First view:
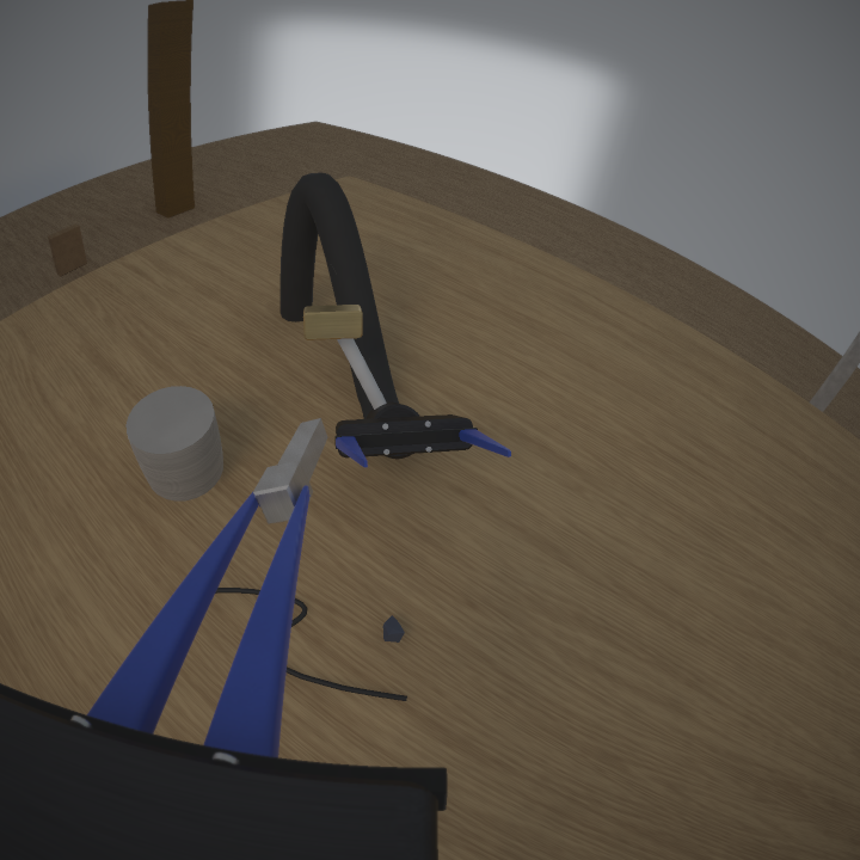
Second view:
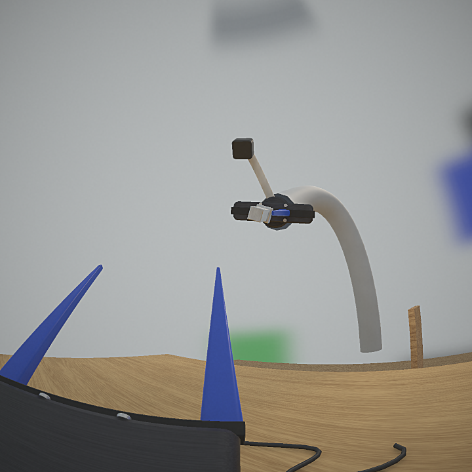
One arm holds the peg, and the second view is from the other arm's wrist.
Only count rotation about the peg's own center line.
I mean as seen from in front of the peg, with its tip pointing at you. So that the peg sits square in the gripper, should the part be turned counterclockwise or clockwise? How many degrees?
14° counterclockwise

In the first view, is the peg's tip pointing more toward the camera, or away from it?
Away

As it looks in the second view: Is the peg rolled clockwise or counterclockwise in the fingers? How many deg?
14° clockwise
